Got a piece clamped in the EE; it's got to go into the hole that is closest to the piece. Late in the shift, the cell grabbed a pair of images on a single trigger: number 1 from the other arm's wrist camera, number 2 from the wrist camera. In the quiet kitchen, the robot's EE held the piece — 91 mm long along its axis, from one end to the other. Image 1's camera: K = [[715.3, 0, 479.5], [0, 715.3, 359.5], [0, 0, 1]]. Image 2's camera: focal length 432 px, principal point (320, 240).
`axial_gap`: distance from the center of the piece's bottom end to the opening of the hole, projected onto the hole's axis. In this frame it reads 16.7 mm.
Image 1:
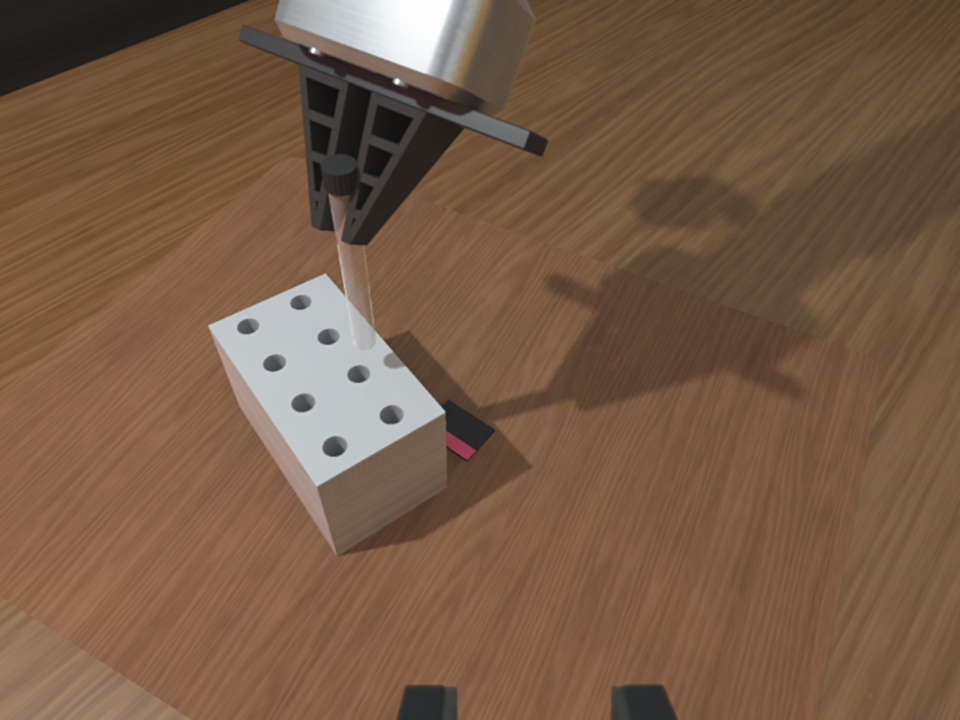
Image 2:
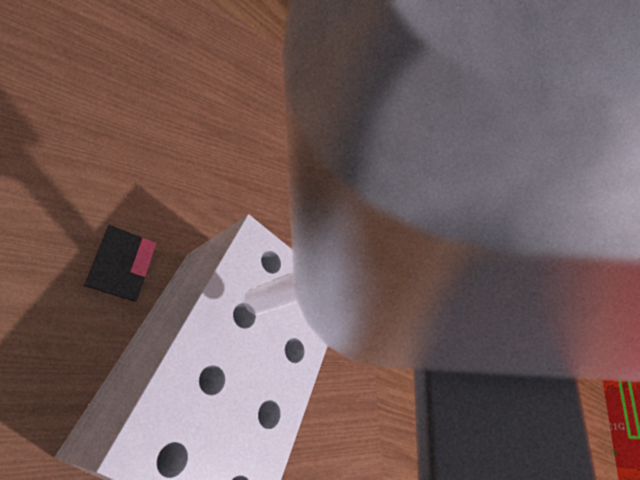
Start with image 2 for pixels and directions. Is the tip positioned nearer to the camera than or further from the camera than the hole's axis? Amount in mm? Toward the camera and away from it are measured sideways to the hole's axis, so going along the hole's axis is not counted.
nearer, 4.4 mm
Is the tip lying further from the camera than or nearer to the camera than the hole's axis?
nearer
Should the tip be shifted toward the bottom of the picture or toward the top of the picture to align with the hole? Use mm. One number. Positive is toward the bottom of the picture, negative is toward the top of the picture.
+3.7
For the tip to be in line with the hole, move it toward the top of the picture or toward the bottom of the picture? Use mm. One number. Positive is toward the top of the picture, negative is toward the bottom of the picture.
-3.7
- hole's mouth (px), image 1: (358, 374)
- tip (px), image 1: (365, 342)
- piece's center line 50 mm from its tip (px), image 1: (352, 255)
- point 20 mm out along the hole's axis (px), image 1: (353, 344)
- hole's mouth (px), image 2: (244, 315)
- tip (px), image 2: (254, 301)
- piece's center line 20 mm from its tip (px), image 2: (286, 290)
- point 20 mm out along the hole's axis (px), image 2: (272, 306)
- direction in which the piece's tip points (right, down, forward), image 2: [-0.64, 0.30, 0.71]
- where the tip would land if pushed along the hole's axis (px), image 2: (232, 309)
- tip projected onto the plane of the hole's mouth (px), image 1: (368, 367)
